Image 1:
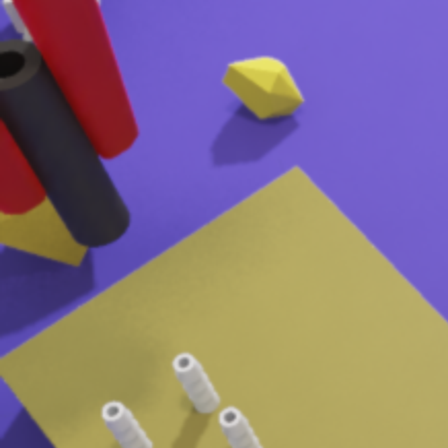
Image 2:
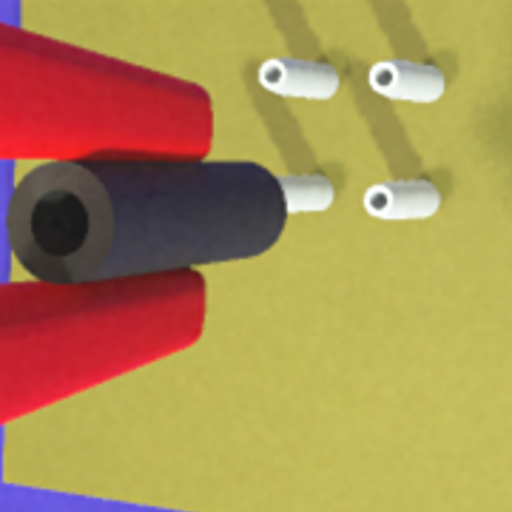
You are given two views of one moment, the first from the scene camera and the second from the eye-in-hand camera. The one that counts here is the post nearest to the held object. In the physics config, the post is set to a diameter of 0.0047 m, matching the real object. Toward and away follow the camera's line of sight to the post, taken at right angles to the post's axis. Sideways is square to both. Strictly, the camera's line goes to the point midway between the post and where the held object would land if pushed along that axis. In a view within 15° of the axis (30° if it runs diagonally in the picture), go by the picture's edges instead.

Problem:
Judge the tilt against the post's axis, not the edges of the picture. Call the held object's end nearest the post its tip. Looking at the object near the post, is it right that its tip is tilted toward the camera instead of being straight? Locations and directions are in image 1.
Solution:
Yes
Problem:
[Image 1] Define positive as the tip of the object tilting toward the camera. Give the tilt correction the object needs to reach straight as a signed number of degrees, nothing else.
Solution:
-3.4
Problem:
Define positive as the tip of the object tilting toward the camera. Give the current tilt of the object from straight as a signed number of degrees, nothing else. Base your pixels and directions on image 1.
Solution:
3.4
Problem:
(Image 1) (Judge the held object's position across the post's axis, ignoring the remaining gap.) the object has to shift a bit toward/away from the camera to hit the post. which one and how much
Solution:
toward, 2.2 mm
